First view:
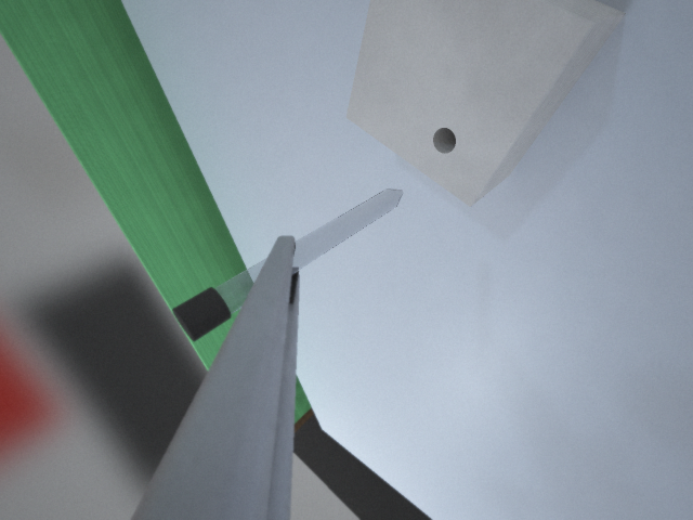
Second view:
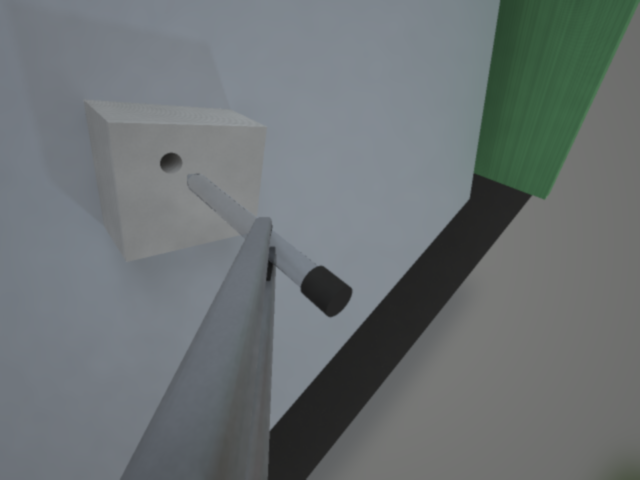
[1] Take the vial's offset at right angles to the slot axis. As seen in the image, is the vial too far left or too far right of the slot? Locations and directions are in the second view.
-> Too far left

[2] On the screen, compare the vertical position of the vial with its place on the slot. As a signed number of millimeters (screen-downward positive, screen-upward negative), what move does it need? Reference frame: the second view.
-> +9.1 mm

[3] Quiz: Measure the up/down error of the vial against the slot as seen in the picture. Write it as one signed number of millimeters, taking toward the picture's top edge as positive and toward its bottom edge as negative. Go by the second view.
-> +9.1 mm
